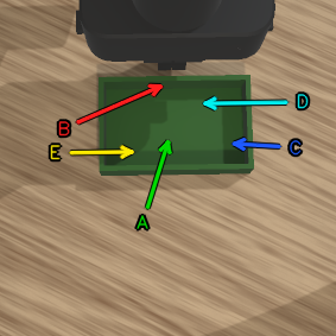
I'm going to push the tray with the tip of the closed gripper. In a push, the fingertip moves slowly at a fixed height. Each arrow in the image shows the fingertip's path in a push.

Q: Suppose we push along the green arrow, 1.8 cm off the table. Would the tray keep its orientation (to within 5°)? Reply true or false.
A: true

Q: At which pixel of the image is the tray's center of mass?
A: (174, 127)

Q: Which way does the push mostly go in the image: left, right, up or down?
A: up

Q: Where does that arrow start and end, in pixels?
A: From (147, 207) to (168, 142)
